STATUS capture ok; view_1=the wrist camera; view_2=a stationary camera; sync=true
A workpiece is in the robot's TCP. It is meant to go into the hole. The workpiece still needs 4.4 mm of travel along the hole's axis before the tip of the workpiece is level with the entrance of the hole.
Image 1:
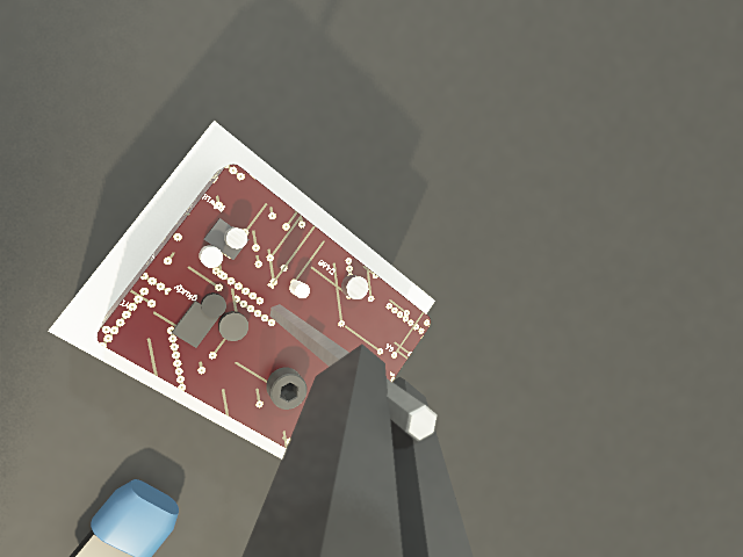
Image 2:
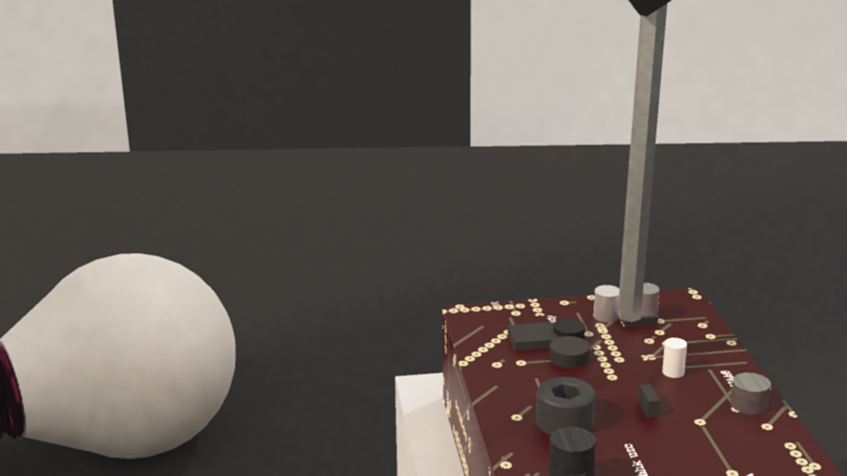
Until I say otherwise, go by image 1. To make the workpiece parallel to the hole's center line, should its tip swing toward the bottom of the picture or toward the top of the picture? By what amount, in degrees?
Up, 0.9°

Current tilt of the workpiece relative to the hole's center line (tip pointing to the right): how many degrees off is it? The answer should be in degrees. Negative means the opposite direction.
-0.4

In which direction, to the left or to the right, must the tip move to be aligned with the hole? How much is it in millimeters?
Right, 3.7 mm

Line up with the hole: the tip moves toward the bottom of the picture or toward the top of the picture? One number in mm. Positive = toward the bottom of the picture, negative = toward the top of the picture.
24.0

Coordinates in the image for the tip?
[277, 312]

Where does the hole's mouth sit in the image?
[289, 392]

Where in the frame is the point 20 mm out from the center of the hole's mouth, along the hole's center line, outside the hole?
[308, 418]

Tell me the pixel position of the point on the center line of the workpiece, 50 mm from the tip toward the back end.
[341, 361]

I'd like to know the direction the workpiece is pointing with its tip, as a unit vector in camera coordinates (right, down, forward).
[-0.39, -0.11, 0.91]

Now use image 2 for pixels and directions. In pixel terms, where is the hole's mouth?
[566, 390]

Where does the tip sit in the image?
[629, 317]

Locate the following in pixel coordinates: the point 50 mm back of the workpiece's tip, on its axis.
[649, 67]

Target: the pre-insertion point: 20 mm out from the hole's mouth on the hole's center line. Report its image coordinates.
[570, 291]

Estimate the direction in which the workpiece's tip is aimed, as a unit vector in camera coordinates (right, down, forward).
[0.00, 0.92, 0.40]

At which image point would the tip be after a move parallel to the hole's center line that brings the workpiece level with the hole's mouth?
[627, 337]

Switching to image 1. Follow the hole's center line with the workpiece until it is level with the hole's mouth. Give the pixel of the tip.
[274, 309]

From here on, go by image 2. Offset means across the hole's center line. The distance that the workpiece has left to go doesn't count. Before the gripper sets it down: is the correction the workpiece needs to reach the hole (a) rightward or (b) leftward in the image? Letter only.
b

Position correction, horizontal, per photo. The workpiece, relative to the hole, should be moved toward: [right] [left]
Left

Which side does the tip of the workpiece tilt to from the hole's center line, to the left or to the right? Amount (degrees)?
Left, 0.8°
